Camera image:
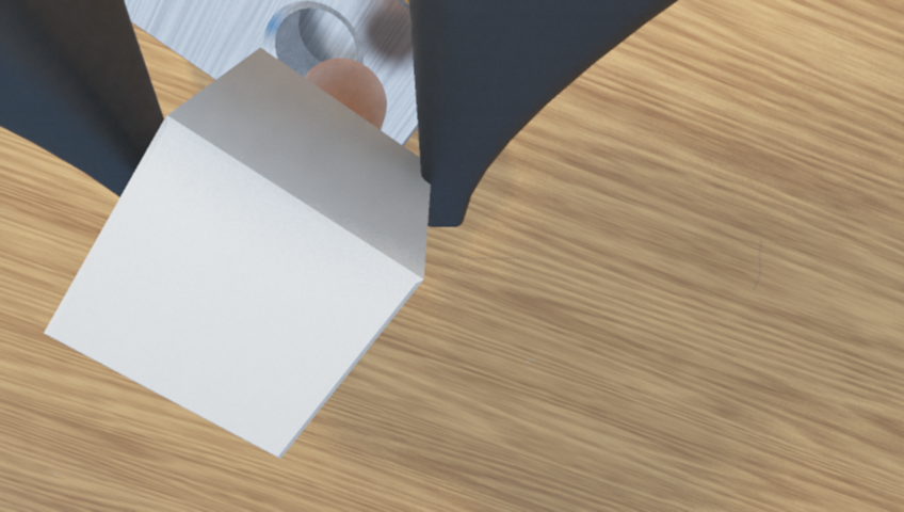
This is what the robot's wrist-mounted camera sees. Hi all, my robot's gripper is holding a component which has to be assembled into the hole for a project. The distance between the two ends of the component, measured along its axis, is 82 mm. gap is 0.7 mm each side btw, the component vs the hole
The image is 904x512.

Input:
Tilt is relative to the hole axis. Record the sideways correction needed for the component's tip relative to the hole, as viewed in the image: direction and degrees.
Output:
Right, 8.0°
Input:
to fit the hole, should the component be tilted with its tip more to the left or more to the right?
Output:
right
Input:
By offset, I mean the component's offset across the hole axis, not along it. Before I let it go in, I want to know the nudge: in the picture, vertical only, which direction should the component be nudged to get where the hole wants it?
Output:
Up
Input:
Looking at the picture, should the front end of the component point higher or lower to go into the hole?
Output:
higher
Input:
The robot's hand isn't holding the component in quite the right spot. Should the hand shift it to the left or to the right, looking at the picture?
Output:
It should shift it to the left.
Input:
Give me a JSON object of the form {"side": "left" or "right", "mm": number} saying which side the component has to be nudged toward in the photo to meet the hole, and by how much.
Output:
{"side": "left", "mm": 12}
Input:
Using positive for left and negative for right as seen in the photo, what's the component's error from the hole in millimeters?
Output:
-12 mm
